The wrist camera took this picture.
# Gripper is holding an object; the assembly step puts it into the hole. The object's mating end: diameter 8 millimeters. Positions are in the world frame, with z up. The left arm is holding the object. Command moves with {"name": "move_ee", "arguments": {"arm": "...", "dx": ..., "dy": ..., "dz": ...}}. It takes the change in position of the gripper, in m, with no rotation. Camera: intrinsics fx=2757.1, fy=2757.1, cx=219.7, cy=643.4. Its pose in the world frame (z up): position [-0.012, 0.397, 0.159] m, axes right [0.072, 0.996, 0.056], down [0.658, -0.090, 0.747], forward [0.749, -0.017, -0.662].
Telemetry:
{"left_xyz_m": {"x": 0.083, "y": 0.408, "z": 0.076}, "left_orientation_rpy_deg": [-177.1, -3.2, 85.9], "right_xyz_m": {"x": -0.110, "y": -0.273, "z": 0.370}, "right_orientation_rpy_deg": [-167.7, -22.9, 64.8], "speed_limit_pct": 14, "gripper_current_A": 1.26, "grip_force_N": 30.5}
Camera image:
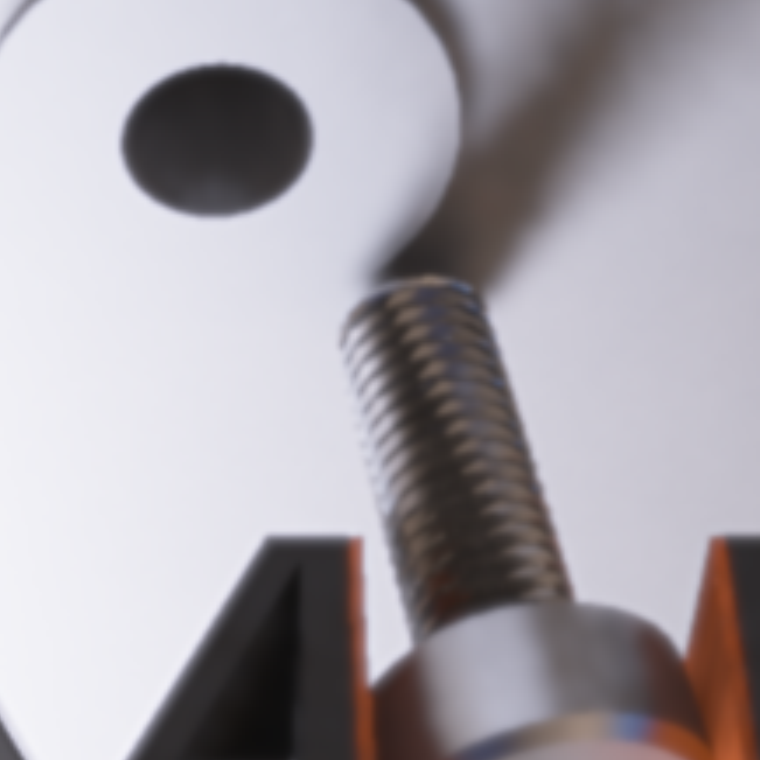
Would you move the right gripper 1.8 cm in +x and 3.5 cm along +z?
{"name": "move_ee", "arguments": {"arm": "right", "dx": 0.018, "dy": 0.000, "dz": 0.035}}

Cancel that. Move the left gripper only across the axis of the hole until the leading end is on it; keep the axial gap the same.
{"name": "move_ee", "arguments": {"arm": "left", "dx": -0.012, "dy": -0.009, "dz": 0.000}}

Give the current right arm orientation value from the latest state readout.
[-167.7, -22.9, 64.8]
